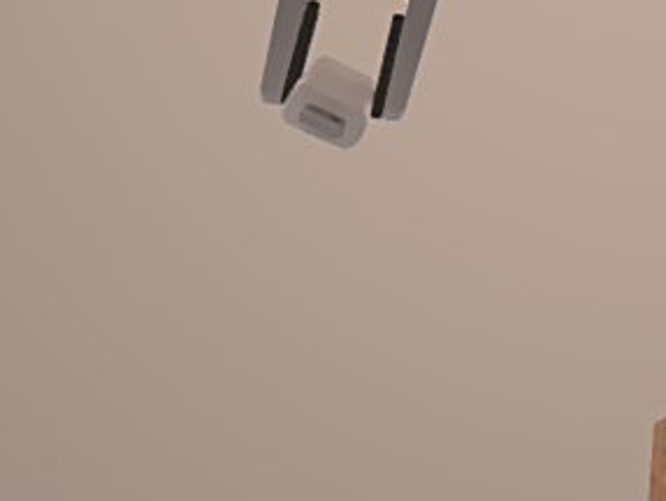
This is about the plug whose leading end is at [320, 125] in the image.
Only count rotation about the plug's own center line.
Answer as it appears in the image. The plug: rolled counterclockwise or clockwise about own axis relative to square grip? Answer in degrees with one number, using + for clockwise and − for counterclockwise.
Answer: 17
